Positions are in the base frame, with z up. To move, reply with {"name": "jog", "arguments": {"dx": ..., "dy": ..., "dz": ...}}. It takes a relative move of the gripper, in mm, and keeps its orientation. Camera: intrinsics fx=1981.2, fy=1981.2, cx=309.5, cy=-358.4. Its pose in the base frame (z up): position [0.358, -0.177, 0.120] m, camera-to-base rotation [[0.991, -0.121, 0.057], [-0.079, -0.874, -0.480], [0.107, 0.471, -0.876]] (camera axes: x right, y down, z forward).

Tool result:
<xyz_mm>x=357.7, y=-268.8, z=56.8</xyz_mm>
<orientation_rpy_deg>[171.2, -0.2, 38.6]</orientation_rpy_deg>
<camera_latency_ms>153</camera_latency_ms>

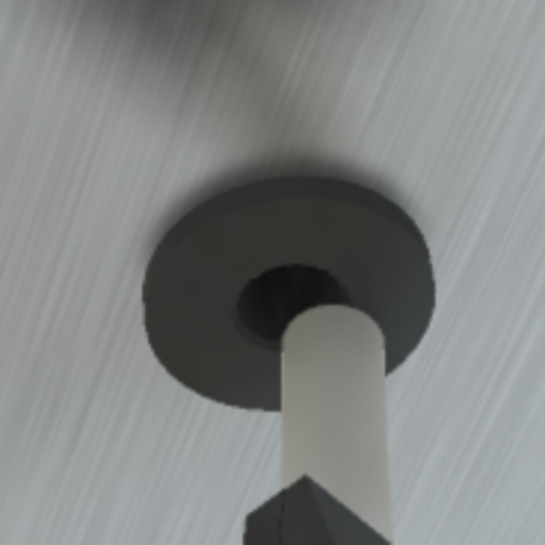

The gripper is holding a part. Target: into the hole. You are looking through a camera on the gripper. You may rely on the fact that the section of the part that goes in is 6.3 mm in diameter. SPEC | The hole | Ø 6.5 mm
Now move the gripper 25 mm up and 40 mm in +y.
{"name": "jog", "arguments": {"dx": 0.0, "dy": 40.0, "dz": 25.0}}

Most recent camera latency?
153 ms

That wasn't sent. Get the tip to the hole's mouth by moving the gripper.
{"name": "jog", "arguments": {"dx": -2.3, "dy": 3.0, "dz": -0.6}}
